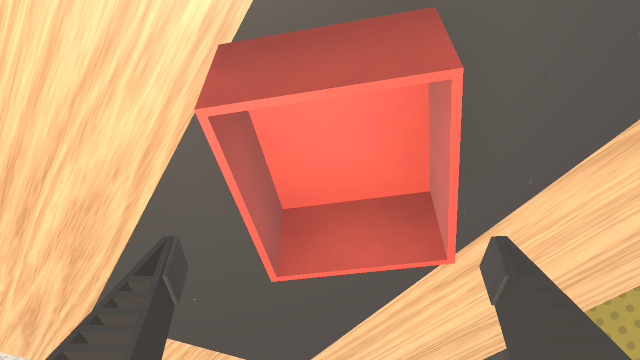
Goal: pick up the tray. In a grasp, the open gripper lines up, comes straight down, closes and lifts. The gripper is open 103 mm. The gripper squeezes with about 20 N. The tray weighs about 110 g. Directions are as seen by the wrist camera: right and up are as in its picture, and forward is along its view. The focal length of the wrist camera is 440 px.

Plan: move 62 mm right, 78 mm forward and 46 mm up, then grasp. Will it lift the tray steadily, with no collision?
Yes.
